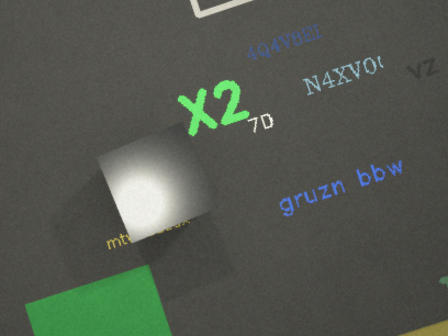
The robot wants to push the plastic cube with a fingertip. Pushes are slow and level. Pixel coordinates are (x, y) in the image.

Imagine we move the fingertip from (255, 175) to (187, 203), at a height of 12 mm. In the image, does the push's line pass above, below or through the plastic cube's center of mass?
Below it

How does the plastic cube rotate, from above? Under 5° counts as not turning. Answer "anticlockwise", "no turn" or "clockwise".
clockwise
